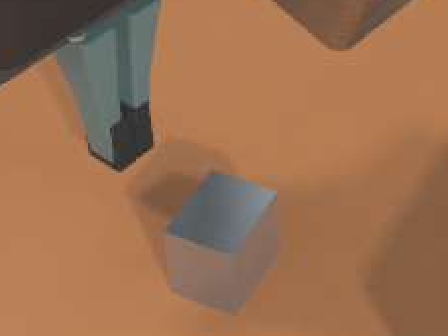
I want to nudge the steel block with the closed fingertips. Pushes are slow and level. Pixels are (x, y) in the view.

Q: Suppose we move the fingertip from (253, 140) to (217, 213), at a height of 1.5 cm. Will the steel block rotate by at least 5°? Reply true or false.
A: true
